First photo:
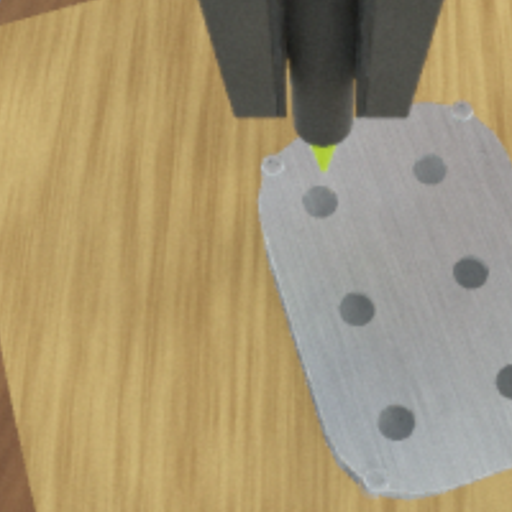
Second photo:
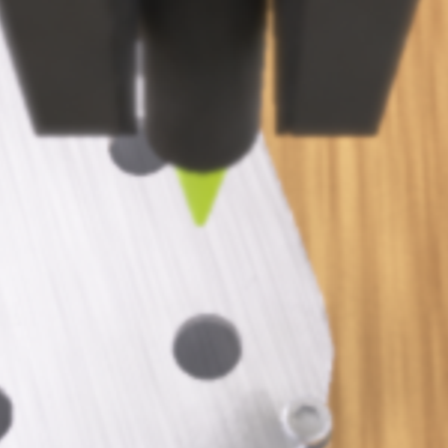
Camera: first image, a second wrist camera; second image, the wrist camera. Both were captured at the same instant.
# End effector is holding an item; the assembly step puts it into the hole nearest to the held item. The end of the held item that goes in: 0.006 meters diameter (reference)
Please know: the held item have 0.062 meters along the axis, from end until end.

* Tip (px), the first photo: (323, 168)
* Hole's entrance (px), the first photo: (320, 201)
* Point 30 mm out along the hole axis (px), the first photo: (319, 130)
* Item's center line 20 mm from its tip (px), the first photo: (322, 112)
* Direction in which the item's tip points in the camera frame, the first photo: [0.01, 0.51, 0.86]
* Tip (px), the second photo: (200, 220)
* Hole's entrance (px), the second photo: (207, 346)
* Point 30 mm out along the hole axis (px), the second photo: (209, 207)
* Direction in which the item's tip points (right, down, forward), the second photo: [-0.01, 0.52, 0.85]
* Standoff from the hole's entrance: 21.6 mm
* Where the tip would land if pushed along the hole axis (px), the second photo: (199, 318)
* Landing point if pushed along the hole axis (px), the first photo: (324, 215)
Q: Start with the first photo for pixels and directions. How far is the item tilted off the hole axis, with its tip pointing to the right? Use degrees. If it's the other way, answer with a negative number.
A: 0
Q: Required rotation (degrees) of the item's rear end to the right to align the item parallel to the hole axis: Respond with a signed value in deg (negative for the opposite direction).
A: 0
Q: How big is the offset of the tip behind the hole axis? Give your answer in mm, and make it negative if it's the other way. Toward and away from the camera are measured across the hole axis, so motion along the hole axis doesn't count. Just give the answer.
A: -2.8
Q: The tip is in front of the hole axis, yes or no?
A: Yes
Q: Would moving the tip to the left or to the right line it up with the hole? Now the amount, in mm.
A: 0.7 mm left
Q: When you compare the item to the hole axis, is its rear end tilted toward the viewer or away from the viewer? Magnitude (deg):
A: 0°
